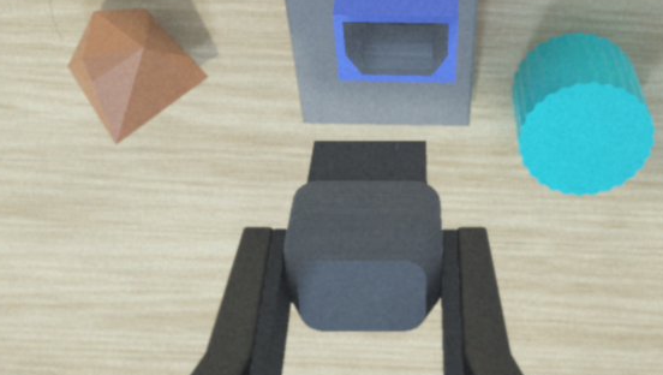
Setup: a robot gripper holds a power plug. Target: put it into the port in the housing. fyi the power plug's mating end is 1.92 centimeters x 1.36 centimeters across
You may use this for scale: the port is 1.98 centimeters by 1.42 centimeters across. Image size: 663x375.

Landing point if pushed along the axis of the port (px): (379, 61)
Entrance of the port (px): (396, 49)
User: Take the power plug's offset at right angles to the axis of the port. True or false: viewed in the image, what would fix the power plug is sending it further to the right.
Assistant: True
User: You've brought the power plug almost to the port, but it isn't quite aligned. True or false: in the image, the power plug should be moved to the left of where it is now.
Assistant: False
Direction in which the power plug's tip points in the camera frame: [-0.01, -0.53, 0.85]
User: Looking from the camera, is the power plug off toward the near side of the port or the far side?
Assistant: Far side
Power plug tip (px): (371, 172)
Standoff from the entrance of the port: 27.3 mm
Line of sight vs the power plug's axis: 34°
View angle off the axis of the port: 44°
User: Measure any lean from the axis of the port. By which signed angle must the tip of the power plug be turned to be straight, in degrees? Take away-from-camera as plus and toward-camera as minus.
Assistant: -18°
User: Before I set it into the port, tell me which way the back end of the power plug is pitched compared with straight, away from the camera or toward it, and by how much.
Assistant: Toward the camera by 18°
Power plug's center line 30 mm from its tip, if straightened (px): (359, 326)
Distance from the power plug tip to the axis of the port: 4.8 mm
